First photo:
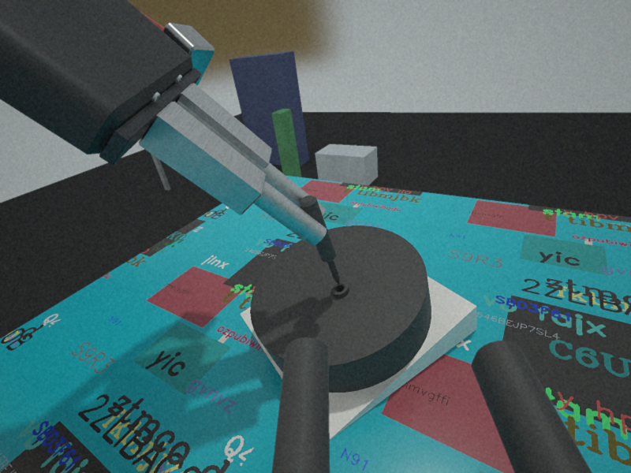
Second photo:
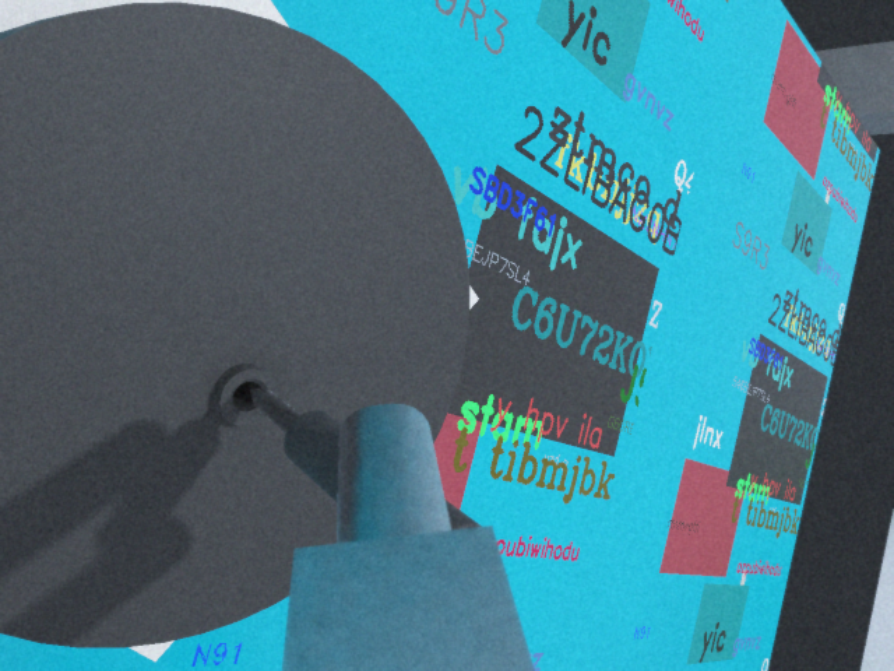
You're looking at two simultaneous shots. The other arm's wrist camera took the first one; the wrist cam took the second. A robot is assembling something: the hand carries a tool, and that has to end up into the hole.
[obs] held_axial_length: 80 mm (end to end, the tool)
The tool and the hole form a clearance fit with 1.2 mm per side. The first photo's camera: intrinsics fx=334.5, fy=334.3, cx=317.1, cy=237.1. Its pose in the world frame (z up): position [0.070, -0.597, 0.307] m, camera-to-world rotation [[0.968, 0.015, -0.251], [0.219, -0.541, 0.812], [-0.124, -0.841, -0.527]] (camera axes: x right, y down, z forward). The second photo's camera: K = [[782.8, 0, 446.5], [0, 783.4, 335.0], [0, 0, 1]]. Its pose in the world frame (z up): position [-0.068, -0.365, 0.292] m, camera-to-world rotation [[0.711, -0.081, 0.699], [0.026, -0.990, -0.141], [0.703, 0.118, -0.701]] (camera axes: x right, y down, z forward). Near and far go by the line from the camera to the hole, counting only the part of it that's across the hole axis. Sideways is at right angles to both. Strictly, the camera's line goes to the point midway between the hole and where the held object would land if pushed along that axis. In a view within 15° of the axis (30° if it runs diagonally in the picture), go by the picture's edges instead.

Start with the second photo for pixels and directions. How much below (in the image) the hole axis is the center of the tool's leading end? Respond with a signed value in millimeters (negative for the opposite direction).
-1.6
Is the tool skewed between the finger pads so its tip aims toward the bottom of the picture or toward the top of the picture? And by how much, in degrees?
0 degrees
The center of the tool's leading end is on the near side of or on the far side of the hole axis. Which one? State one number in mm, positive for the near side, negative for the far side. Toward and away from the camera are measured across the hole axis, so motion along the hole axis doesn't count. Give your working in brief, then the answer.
The second photo: tip at (251, 389), hole at (249, 397)
The first photo: tip at (338, 284), hole at (339, 287)
Let g be the gap along the axis, d the offset away from the second photo's camera, and s the offset downward in the second photo
s ≈ -1.6 mm
In the second photo it looks -1.0 mm out along the axis: 0.51 g + 0.86 d + 0.01 s = -1.0
In the first photo it looks 2.7 mm out along the axis: 0.7 g - 0.65 d - 0.3 s = 2.7
Solving: g = 1.4 mm, d = -2.0 mm
So: 2.0
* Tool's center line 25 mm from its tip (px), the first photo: (330, 261)
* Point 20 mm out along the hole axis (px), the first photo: (332, 269)
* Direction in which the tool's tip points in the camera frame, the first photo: [0.29, 0.75, 0.60]
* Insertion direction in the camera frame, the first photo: [0.29, 0.75, 0.60]
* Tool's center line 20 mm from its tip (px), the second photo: (289, 420)
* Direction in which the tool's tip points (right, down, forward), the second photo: [-0.59, -0.27, 0.76]
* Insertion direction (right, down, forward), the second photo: [-0.59, -0.27, 0.76]
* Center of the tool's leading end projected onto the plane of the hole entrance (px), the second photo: (248, 387)
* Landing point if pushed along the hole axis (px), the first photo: (339, 285)
